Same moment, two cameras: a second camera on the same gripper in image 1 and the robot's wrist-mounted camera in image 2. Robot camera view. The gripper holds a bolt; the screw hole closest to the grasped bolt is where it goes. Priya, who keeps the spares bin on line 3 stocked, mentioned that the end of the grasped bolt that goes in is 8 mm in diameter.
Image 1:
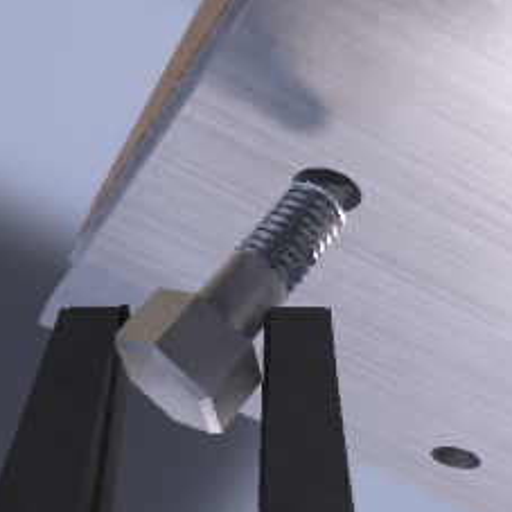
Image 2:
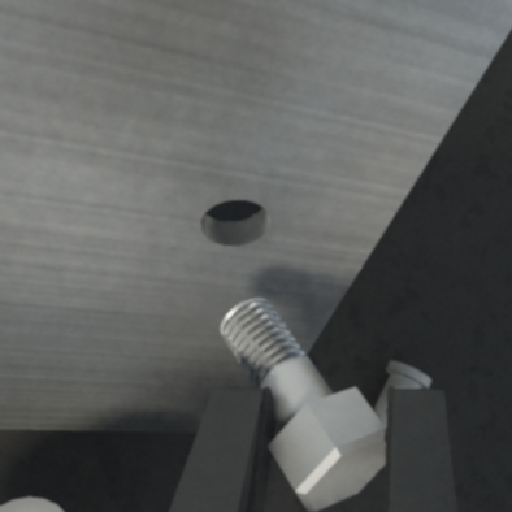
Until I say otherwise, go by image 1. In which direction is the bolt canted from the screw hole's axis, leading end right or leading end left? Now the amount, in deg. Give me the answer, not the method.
right, 21.4°
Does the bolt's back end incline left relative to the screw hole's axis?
yes
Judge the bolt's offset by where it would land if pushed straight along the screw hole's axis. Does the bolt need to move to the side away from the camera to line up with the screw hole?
Yes
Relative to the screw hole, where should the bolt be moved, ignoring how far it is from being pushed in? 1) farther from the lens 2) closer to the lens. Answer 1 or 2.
1
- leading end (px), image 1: (319, 205)
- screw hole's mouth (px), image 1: (326, 190)
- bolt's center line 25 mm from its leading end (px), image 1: (178, 371)
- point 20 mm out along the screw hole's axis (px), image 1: (288, 327)
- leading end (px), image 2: (245, 317)
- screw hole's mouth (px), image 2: (235, 223)
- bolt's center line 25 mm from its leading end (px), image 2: (339, 459)
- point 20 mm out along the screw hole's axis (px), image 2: (249, 345)
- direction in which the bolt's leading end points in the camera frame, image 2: [-0.57, -0.62, 0.54]
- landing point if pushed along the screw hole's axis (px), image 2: (240, 267)
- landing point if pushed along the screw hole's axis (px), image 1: (335, 145)
